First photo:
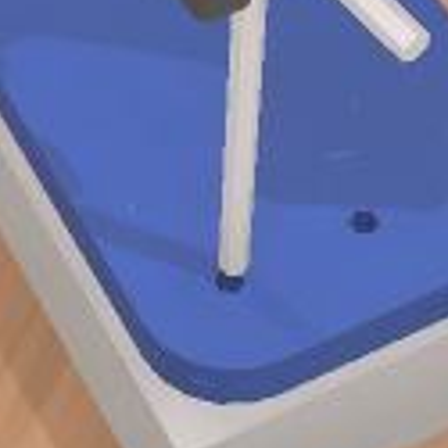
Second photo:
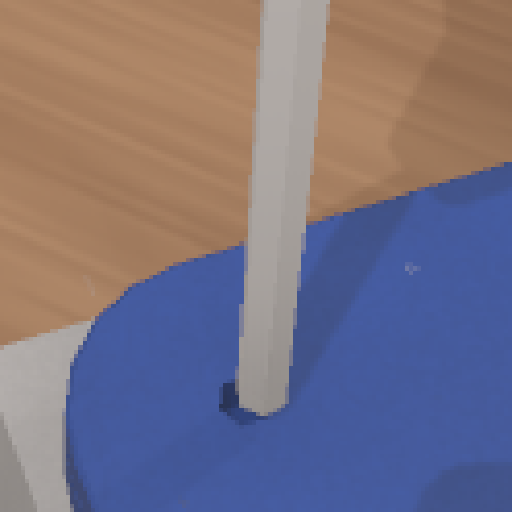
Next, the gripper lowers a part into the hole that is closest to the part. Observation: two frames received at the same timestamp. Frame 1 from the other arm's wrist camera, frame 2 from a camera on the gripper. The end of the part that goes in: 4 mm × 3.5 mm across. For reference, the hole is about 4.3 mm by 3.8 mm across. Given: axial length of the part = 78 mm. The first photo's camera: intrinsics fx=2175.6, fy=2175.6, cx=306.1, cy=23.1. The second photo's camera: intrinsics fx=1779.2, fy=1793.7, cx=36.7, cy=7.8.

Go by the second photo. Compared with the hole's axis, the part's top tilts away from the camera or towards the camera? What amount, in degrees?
2° towards

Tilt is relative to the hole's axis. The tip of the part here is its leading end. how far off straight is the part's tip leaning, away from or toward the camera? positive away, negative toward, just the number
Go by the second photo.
+2°

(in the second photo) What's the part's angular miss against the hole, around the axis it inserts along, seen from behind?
10 degrees counterclockwise

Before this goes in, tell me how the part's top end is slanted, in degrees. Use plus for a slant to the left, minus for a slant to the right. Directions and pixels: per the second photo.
+3°

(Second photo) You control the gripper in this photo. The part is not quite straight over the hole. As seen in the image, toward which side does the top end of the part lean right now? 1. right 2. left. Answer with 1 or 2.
2
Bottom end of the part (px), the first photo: [233, 265]
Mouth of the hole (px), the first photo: [229, 281]
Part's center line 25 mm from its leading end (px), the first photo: [239, 159]
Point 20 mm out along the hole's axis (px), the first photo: [230, 192]
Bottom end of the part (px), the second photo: [261, 394]
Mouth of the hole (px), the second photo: [245, 400]
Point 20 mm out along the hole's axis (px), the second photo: [270, 255]
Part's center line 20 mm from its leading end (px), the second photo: [273, 249]
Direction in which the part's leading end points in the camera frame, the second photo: [0.05, 0.65, 0.76]
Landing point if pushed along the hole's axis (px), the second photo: [258, 408]
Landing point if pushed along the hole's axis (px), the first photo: [233, 274]

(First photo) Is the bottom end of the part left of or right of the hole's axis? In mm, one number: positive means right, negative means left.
0.5
